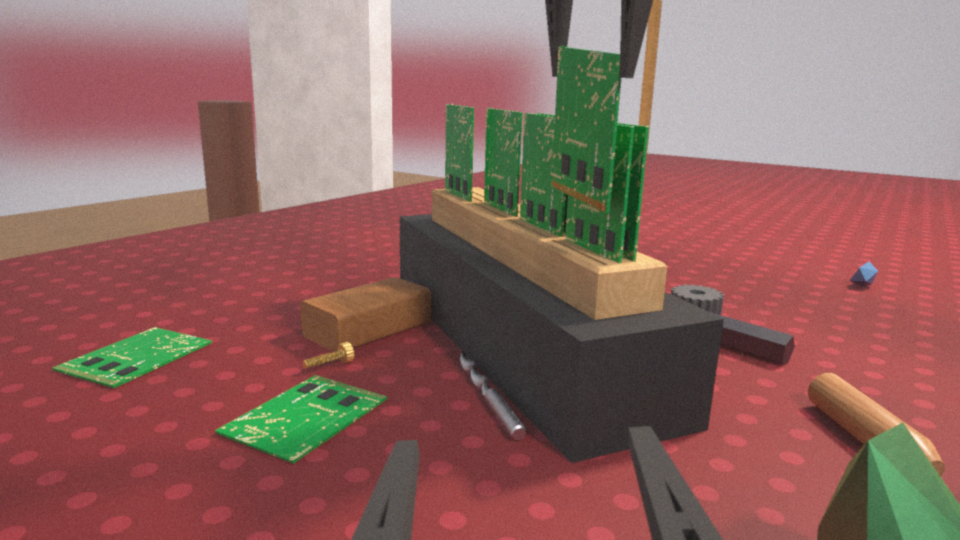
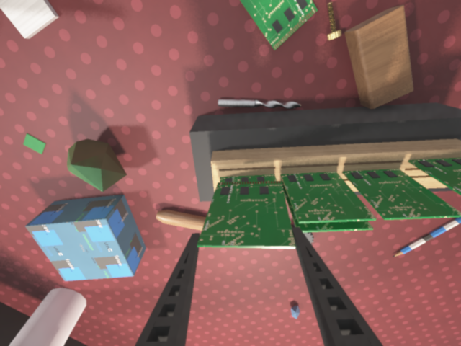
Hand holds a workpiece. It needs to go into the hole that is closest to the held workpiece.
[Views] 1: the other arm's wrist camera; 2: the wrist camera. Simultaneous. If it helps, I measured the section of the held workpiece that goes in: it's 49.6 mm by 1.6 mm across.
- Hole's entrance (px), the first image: (577, 251)
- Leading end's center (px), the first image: (578, 199)
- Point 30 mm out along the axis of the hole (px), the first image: (582, 192)
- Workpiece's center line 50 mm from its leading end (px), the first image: (585, 94)
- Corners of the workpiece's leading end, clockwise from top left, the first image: (551, 187), (554, 186), (608, 213), (605, 213)
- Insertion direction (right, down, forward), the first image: [-0.03, 0.96, 0.29]
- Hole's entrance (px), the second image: (247, 168)
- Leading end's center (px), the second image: (249, 182)
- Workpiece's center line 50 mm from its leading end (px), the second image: (246, 222)
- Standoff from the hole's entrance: 26.8 mm
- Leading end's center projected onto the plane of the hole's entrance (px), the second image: (247, 166)
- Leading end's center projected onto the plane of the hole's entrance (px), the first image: (574, 251)
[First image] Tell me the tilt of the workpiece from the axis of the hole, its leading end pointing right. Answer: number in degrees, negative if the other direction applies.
0
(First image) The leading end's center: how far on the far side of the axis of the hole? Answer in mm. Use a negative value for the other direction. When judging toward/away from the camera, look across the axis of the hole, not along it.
-1.1
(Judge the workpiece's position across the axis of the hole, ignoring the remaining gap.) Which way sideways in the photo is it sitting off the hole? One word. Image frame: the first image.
left
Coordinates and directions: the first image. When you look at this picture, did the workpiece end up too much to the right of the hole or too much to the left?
left
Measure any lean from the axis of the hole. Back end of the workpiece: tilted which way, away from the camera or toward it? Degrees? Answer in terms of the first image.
Toward the camera, 6°
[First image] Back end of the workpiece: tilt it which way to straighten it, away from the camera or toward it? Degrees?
Away from the camera, 6°
